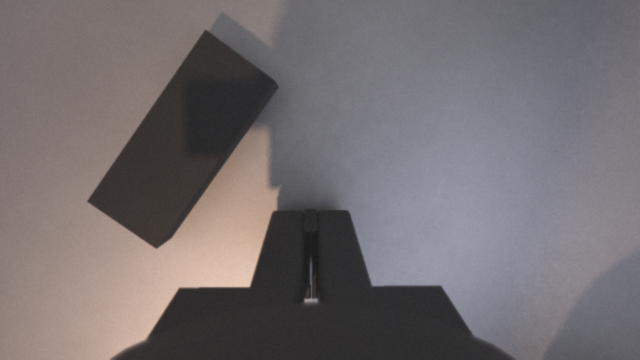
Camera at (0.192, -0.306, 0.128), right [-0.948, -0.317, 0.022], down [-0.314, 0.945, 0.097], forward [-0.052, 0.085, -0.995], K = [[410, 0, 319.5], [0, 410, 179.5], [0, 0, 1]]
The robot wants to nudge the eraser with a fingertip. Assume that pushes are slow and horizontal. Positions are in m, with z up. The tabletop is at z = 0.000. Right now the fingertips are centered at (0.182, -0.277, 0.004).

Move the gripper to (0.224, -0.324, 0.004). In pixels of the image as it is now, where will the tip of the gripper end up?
(224, 45)

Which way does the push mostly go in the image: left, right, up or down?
up

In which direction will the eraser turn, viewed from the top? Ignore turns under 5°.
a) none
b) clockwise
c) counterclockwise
c
